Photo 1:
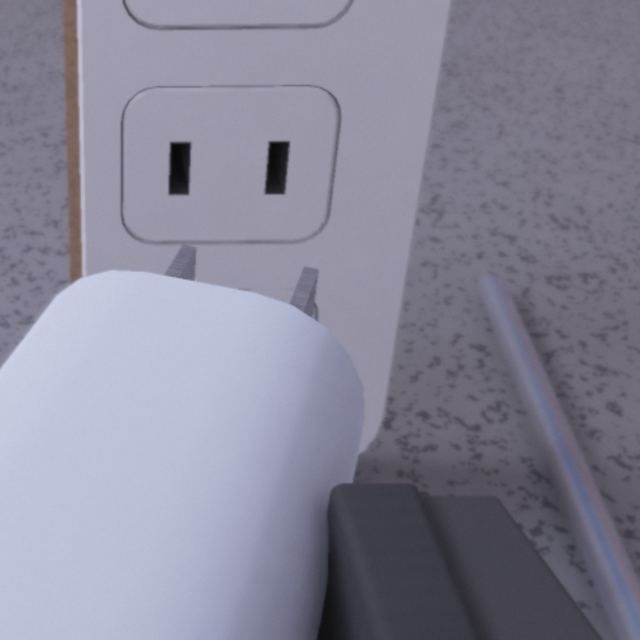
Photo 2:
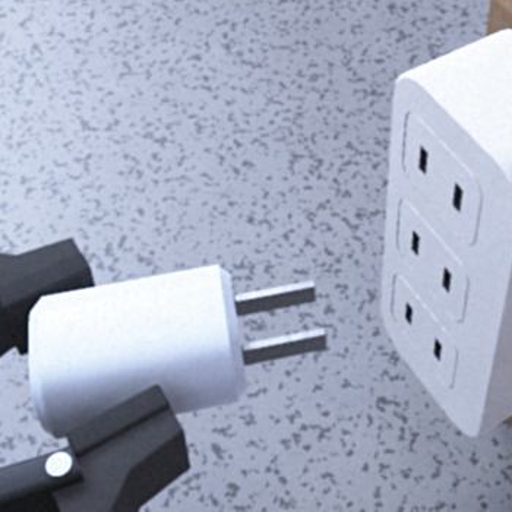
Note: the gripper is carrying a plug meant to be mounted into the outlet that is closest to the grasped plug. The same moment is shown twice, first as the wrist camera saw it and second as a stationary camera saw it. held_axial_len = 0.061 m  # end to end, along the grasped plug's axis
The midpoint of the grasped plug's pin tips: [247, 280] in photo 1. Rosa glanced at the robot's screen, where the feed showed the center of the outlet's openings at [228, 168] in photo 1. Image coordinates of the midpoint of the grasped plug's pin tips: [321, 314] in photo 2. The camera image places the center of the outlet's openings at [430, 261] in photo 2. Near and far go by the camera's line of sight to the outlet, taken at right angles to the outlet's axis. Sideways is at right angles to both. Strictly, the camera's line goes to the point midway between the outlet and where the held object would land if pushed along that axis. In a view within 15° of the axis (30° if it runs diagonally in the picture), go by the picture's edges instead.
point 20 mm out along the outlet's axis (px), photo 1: [248, 240]
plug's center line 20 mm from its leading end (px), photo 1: [195, 392]
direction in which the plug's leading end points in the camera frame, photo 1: [0.36, -0.48, 0.80]
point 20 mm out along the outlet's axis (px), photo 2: [359, 299]
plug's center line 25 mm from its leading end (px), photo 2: [209, 336]
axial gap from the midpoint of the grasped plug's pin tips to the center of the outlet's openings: 29.6 mm
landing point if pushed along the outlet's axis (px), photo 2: [427, 256]
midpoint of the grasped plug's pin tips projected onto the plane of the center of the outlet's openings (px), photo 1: [218, 166]
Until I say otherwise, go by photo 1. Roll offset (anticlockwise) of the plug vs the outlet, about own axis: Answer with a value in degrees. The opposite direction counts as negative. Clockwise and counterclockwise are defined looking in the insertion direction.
-1
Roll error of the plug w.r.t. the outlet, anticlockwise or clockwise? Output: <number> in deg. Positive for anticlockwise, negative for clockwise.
-1
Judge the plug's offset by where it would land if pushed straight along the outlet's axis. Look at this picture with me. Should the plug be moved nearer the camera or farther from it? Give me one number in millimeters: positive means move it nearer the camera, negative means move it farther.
-0.6 mm
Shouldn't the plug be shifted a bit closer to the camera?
No
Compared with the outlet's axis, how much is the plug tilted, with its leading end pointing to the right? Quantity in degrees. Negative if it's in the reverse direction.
20
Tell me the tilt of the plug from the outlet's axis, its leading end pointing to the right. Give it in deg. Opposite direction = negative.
20
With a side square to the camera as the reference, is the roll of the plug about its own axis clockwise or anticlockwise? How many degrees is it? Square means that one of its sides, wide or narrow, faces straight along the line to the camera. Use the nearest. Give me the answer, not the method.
17 degrees anticlockwise
